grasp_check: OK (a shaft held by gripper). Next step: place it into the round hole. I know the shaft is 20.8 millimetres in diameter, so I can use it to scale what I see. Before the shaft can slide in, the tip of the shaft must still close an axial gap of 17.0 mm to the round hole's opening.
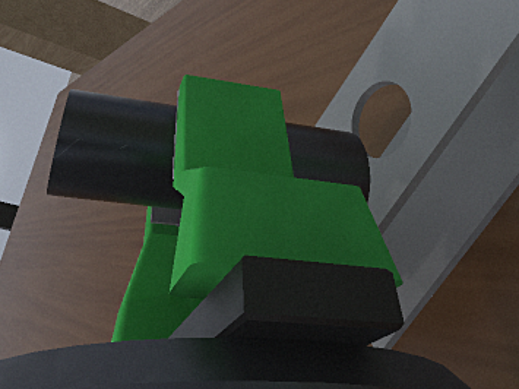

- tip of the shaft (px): [346, 178]
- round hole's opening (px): [379, 118]
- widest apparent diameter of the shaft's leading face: 96 px
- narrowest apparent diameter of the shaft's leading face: 44 px
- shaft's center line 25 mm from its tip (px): [244, 164]
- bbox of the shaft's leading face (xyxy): [326, 132, 370, 228]
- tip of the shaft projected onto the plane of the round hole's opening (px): [397, 196]
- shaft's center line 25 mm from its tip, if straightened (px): [260, 149]

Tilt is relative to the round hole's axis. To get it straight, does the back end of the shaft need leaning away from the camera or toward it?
Toward the camera

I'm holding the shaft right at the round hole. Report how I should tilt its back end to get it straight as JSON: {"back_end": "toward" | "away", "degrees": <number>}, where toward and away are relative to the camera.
{"back_end": "toward", "degrees": 14}

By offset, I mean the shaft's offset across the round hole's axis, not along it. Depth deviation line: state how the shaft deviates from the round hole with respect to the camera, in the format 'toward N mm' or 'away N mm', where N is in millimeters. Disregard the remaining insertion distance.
toward 13 mm

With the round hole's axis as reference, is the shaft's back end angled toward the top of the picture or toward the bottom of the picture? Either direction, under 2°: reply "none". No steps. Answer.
down

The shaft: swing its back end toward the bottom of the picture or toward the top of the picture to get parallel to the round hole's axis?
up
